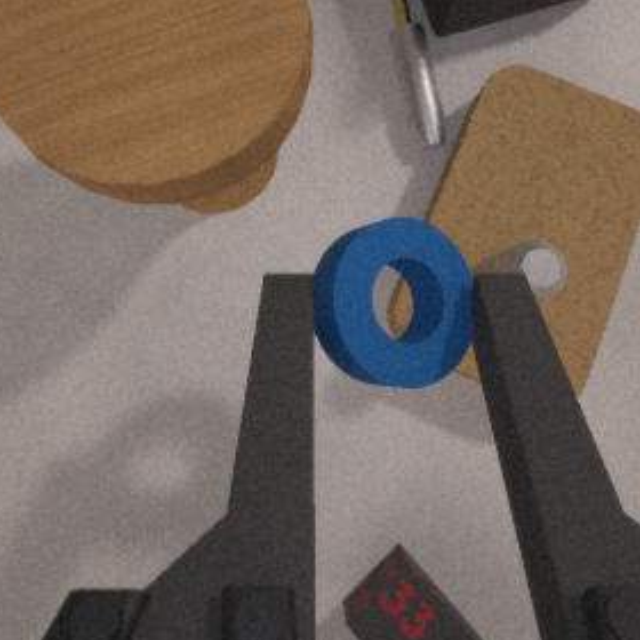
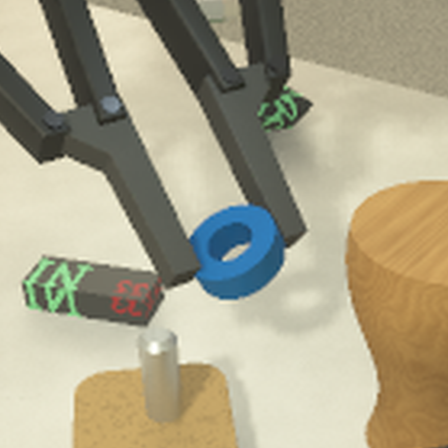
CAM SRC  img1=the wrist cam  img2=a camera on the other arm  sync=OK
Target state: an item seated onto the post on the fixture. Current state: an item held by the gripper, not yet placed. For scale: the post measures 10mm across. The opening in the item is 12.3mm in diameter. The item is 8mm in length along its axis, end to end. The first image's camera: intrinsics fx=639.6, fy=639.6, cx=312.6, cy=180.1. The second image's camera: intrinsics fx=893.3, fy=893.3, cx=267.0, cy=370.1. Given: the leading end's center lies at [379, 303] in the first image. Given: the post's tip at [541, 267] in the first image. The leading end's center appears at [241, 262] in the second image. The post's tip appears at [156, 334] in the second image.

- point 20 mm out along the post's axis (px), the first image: [591, 254]
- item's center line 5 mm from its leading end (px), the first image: [396, 301]
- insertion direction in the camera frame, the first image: [0.00, 0.22, 0.97]
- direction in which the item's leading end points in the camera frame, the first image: [-0.42, 0.23, 0.88]
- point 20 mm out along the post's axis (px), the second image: [149, 267]
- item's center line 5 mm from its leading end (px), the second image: [234, 250]
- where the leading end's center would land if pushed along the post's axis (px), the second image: [242, 286]
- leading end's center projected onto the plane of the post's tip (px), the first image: [374, 304]
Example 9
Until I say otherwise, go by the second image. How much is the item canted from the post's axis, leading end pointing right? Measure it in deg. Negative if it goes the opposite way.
21
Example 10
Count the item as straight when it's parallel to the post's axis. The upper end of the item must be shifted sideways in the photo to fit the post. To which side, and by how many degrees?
Right, 21°
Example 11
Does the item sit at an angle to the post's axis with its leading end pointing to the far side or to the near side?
far side
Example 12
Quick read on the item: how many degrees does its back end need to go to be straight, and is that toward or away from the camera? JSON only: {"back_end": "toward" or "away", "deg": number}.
{"back_end": "away", "deg": 13}
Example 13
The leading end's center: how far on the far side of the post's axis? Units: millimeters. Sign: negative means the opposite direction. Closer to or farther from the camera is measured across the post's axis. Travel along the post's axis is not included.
18.5
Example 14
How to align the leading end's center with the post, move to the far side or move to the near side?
near side
